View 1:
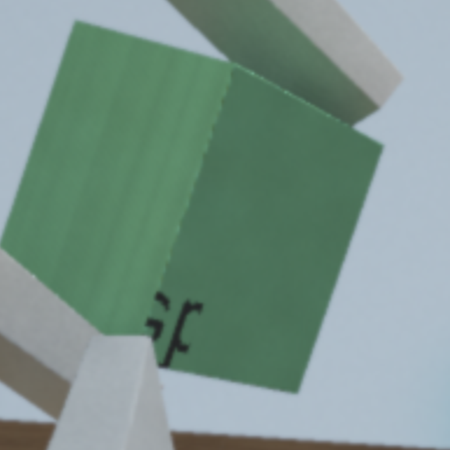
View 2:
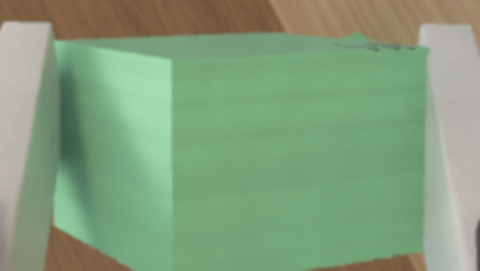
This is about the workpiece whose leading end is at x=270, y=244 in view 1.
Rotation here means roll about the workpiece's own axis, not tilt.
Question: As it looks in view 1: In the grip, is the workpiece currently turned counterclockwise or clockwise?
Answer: counterclockwise
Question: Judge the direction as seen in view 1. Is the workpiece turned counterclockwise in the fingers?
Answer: yes
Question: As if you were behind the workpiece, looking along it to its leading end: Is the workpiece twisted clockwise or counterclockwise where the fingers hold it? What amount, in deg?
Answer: 30° clockwise
